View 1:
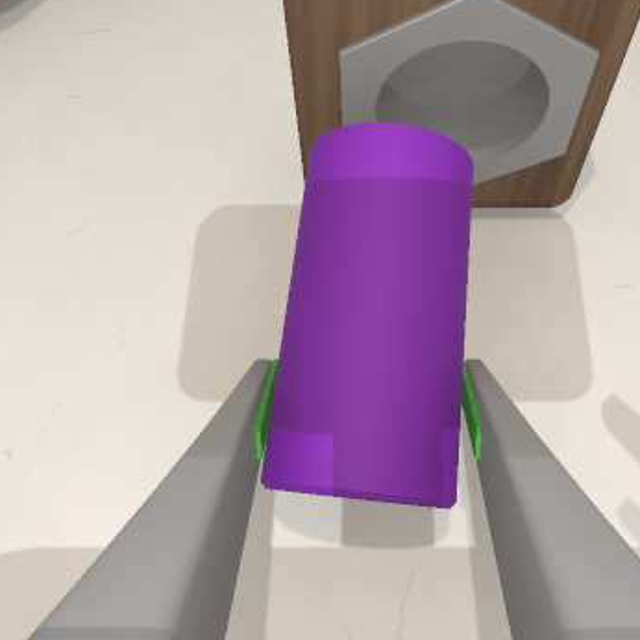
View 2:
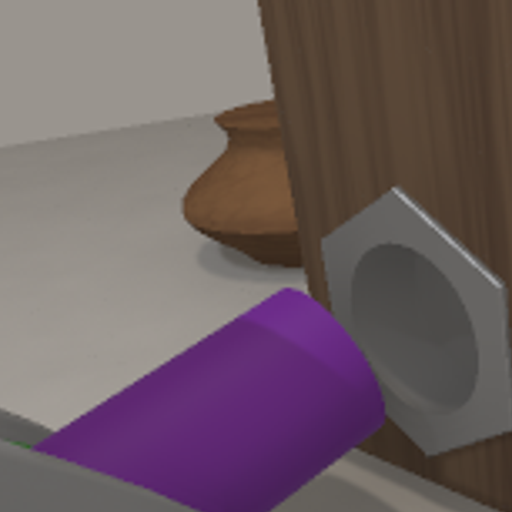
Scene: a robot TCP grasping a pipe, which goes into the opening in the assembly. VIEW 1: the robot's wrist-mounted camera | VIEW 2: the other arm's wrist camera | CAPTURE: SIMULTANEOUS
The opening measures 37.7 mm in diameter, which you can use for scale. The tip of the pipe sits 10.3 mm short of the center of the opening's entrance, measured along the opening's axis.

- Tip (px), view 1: (391, 164)
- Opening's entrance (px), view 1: (461, 109)
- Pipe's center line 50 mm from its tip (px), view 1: (367, 398)
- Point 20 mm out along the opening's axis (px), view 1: (469, 180)
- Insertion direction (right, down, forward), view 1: [0.00, -0.81, 0.58]
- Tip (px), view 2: (329, 360)
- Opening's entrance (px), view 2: (411, 331)
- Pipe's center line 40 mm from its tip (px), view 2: (165, 473)
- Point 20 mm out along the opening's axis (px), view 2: (335, 367)
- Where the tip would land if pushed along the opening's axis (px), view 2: (366, 343)
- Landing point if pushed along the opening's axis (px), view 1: (390, 129)
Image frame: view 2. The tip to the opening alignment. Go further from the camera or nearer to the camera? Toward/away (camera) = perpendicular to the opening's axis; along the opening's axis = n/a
Nearer
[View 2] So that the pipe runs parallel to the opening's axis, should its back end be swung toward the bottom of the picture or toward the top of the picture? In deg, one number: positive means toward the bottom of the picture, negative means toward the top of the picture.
-9
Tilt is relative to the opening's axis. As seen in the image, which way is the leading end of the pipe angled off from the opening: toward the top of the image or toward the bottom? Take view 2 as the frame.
top
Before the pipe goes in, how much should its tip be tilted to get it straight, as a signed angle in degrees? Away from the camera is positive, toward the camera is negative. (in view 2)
+12°
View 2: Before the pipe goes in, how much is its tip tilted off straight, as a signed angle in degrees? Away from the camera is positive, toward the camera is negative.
-12°
